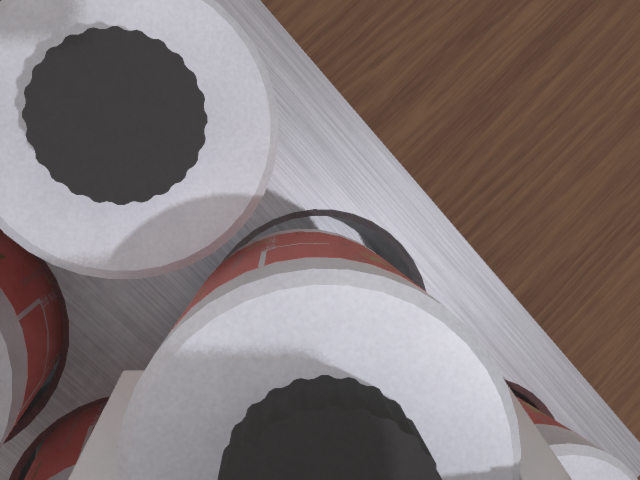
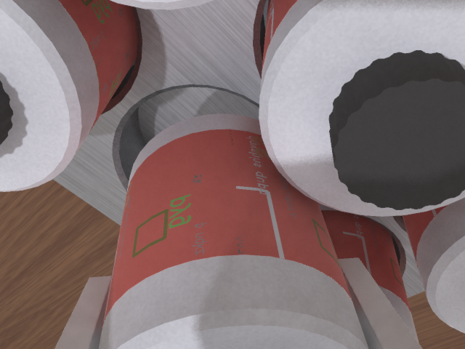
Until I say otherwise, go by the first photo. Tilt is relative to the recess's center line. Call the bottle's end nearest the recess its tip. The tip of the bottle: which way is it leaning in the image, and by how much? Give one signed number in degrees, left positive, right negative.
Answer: -10°

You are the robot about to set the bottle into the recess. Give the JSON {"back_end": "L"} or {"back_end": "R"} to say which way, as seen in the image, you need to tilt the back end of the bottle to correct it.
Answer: {"back_end": "R"}

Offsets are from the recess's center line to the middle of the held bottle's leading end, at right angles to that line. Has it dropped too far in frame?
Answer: Yes

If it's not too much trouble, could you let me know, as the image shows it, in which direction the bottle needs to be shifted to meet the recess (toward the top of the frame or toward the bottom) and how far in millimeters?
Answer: Toward the top of the frame, 0.8 mm

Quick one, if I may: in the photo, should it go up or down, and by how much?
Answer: Up, 0.8 mm

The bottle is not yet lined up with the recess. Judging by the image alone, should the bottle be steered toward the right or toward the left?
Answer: Toward the right

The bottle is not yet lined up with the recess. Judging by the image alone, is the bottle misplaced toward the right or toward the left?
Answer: Toward the left
